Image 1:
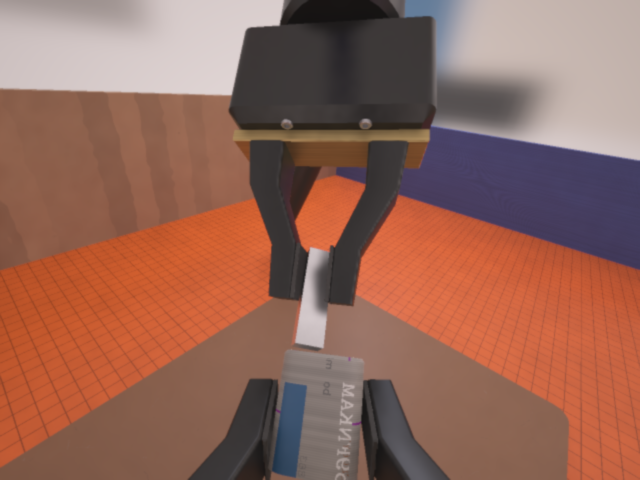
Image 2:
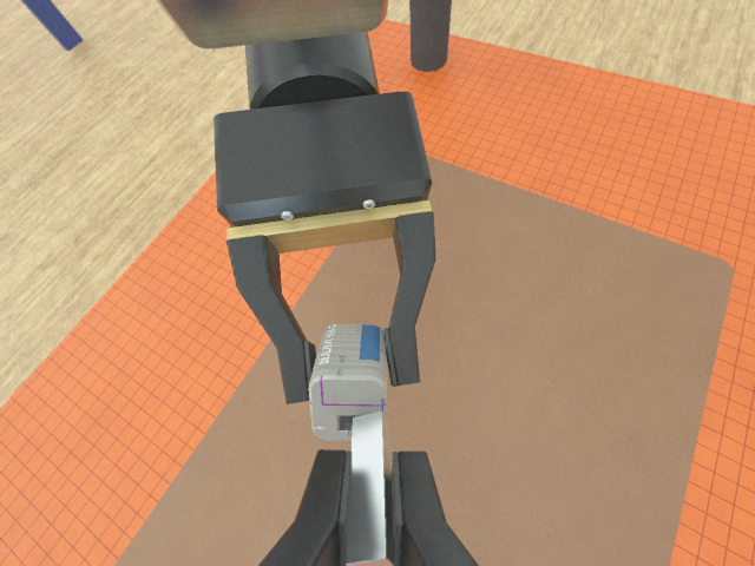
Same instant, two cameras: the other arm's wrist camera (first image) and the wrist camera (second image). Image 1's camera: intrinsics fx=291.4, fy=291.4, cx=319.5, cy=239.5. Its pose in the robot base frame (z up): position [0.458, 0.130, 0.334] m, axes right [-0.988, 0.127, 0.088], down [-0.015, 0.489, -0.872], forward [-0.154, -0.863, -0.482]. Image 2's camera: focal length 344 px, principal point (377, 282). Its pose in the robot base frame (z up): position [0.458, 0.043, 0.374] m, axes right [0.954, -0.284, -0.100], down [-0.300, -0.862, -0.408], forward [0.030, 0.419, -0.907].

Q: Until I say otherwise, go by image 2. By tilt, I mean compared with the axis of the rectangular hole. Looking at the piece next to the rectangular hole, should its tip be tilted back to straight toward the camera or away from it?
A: Its tip should be tilted back away from the camera.

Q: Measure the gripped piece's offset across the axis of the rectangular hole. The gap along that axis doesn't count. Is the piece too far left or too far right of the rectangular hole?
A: right

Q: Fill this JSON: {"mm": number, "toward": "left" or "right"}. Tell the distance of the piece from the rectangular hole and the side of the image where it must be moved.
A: {"mm": 6, "toward": "left"}

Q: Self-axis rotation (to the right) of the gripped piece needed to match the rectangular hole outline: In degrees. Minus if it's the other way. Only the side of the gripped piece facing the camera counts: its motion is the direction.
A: 23

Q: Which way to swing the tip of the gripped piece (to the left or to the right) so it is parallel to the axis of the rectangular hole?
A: Right

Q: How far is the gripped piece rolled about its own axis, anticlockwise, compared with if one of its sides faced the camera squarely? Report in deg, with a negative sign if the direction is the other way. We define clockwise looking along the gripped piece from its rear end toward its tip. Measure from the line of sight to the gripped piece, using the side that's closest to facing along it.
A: 23

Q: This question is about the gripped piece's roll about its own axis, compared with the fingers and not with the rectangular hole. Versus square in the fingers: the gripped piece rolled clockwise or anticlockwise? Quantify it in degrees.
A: 23° anticlockwise

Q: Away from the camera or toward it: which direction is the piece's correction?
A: Away from the camera.

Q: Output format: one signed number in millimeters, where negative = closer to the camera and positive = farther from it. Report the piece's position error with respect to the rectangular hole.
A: -4
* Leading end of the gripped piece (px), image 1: (306, 347)
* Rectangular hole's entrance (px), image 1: (323, 353)
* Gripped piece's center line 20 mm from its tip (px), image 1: (313, 297)
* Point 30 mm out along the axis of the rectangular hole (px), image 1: (331, 279)
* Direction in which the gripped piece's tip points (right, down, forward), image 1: [-0.12, 0.84, -0.52]
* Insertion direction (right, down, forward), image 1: [-0.12, 0.93, -0.36]
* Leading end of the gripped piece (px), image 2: (371, 419)
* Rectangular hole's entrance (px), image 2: (354, 424)
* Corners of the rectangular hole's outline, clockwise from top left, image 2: (338, 416), (370, 416), (369, 431), (338, 431)
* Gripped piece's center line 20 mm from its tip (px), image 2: (371, 478)
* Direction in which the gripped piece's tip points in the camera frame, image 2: [-0.02, -0.59, 0.81]
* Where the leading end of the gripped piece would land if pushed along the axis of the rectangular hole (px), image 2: (371, 415)
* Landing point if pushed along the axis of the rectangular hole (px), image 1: (306, 351)
